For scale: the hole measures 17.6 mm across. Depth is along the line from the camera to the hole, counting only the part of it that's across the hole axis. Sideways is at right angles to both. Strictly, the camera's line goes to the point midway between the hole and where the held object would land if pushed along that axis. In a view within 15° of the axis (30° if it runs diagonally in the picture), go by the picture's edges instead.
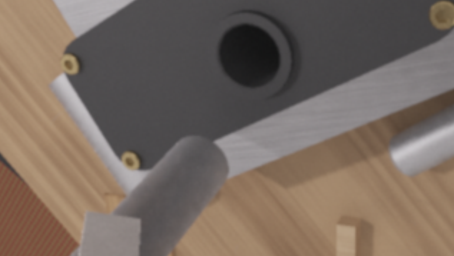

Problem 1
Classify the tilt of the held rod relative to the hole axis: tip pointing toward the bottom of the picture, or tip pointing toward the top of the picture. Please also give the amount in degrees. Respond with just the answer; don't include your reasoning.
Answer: 2° up

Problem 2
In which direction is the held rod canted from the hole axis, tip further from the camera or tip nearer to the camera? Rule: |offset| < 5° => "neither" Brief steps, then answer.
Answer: Tip at (202,160)
30 mm back along its center line: (155,215)
If it were straight, that would be at (151,213)
The difference has a component of 1.8 px nearer to the camera
At about 2.96 px/mm, that's 1.8 / 2.96 = 0.6 mm
Its tail end leans asin(0.6 / 30) = 1° that way, so its tip points further from the camera
Final answer: neither

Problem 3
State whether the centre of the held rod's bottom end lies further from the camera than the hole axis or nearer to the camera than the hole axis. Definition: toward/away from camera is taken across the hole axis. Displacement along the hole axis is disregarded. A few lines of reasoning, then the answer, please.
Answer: Tip at (202,160), hole at (248,57)
Gap along the axis ≈ 14.0 mm
Pushed straight in, it lands at (223,139)
Its miss has a component of 74.5 px further from the camera
Scale that way ≈ 3.07 px/mm
Offset = 74.5 / 3.07 = 24.3 mm
Final answer: further

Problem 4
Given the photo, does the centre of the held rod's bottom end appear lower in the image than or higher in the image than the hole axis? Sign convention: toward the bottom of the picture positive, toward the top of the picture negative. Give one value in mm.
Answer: +11.6
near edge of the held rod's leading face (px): (217,147)
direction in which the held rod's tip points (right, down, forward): [0.42, -0.52, 0.74]
